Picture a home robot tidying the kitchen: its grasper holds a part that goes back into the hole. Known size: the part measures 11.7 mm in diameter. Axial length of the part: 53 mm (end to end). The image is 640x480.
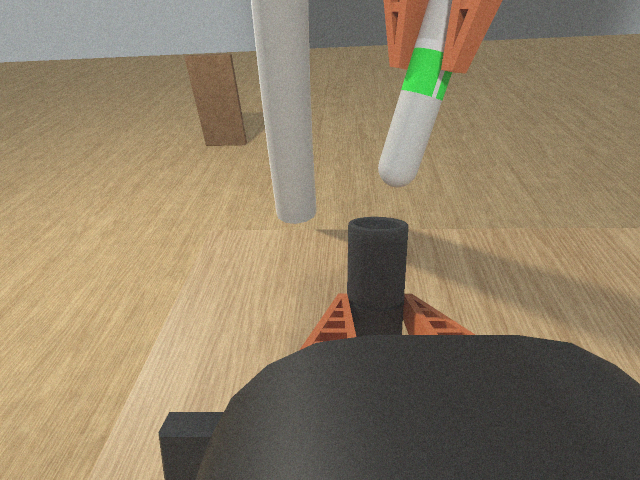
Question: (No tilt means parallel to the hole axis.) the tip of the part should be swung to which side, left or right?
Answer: right
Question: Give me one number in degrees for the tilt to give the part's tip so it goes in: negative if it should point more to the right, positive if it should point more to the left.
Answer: -15°
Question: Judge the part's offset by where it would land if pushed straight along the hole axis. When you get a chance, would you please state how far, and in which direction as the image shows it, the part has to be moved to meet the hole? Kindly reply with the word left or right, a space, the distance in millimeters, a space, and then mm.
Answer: left 4 mm
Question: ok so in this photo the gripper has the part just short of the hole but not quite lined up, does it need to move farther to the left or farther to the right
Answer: farther to the left
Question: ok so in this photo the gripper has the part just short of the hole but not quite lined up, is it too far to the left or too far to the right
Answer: too far to the right
